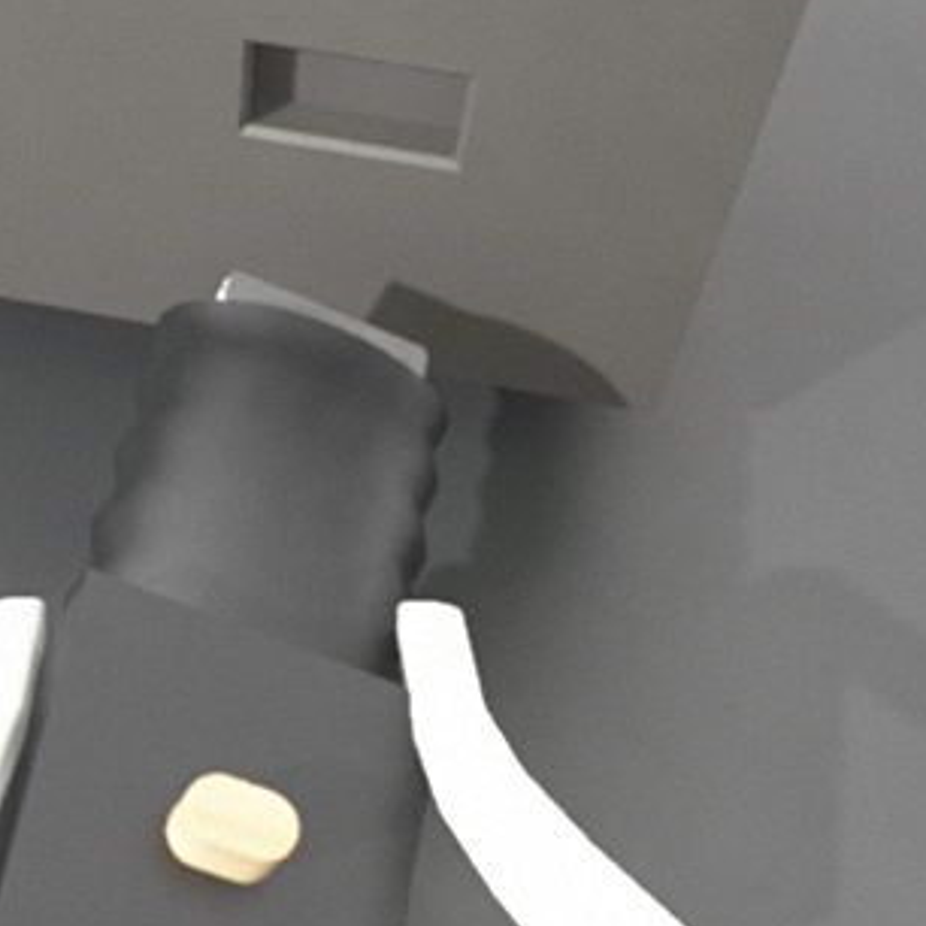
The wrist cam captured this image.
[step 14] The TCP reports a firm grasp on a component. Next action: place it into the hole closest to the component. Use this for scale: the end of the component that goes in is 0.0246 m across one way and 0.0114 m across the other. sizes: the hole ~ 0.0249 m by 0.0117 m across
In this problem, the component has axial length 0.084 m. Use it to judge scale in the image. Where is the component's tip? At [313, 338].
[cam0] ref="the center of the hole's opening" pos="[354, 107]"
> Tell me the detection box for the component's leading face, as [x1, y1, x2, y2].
[205, 270, 423, 402]
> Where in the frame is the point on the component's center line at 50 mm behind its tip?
[225, 699]
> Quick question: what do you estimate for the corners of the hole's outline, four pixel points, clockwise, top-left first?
[251, 47], [469, 83], [453, 164], [246, 129]
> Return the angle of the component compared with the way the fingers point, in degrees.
26.3°
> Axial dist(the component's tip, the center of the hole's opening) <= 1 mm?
No
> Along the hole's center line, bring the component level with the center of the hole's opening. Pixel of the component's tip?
[340, 225]
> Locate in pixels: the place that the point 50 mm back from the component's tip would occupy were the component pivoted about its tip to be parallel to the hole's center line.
[225, 699]
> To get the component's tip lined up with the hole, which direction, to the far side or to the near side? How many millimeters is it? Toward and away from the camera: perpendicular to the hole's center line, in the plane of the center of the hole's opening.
Near side, 18 mm
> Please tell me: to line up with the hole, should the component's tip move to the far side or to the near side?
Near side
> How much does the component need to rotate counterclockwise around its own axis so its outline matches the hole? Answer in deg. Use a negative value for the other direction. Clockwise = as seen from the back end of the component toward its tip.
17.3
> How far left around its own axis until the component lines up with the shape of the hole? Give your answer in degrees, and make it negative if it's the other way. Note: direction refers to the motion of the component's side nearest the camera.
17.3
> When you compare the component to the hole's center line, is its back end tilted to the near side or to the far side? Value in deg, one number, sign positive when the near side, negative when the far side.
0.0
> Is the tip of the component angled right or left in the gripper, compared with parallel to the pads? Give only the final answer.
Right
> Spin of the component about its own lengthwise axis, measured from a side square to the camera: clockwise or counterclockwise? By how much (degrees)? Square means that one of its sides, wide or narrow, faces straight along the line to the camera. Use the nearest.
Clockwise, 12.3°
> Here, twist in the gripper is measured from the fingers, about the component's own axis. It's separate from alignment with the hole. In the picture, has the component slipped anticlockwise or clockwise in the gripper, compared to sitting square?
clockwise
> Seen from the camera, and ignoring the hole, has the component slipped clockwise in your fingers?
Yes
